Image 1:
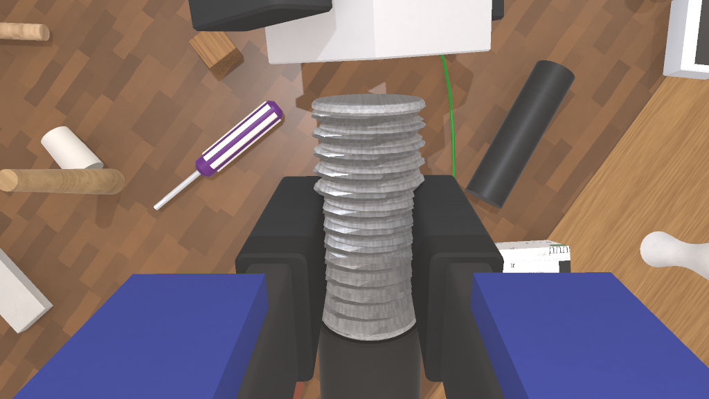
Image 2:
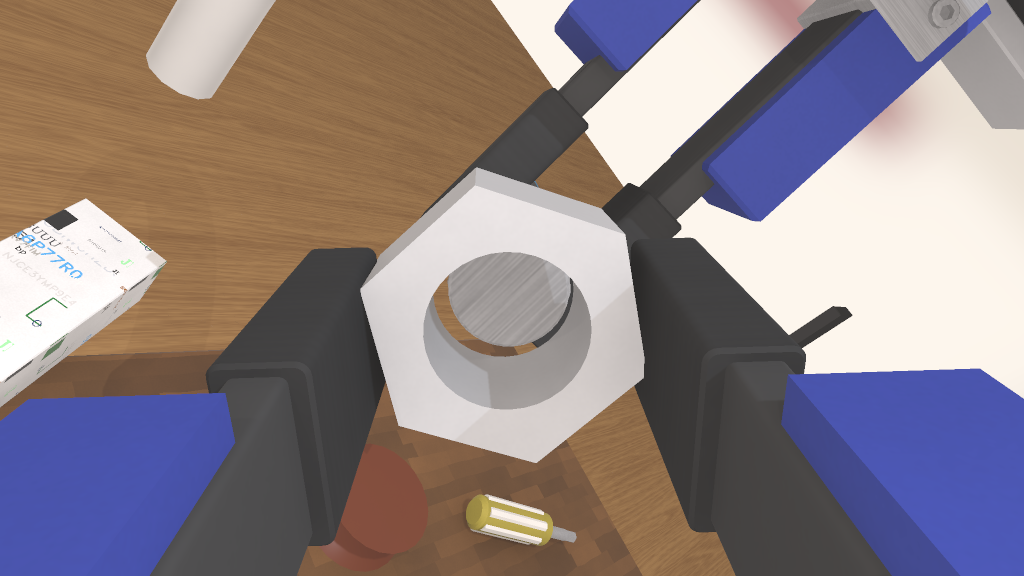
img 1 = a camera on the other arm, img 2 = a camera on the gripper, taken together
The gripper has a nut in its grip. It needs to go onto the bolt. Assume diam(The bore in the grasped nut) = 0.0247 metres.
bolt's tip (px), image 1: x=368, y=99
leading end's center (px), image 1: x=378, y=56
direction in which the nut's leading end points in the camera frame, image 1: [0.06, 0.95, 0.31]
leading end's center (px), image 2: x=503, y=291
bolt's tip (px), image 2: x=509, y=290
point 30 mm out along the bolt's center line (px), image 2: x=510, y=345
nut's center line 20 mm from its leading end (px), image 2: x=507, y=332
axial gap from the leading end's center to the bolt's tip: 8 mm
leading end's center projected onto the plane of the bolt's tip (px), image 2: x=503, y=279
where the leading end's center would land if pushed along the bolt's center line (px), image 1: x=378, y=99
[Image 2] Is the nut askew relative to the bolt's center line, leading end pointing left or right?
left
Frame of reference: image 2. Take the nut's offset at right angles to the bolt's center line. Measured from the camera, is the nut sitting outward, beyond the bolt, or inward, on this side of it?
Inward
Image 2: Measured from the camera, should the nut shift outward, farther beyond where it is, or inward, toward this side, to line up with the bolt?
Outward
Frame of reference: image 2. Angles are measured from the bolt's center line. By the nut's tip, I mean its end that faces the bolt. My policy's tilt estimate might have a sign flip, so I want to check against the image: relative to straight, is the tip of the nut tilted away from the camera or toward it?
The tip is tilted toward the camera.
